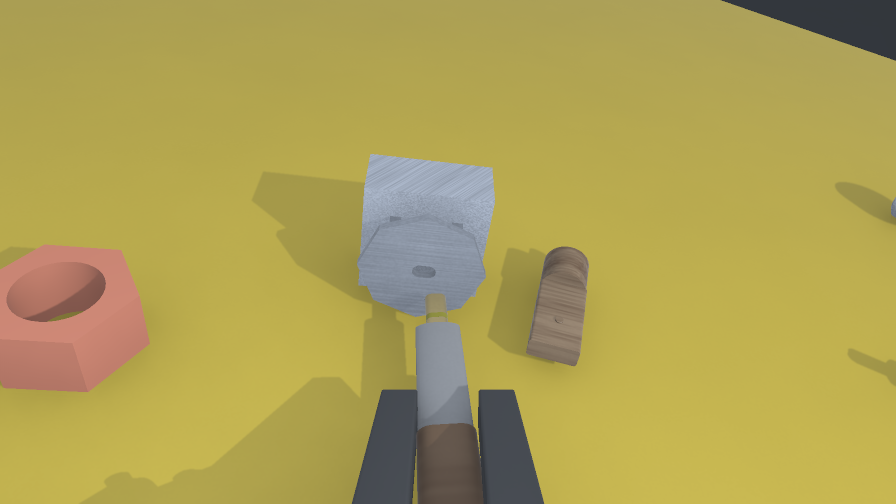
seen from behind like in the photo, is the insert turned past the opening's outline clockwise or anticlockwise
anticlockwise
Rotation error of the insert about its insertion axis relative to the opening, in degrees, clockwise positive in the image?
-7
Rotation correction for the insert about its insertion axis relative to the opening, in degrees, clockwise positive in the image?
+7
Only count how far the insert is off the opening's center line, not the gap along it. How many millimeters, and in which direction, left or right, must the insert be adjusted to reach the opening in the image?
3.3 mm, left
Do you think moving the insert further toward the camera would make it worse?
No
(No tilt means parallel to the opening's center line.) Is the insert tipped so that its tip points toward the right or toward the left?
Its tip points toward the left.
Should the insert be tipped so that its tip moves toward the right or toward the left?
Its tip should move toward the right.
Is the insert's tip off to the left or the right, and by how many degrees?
The left, 4°
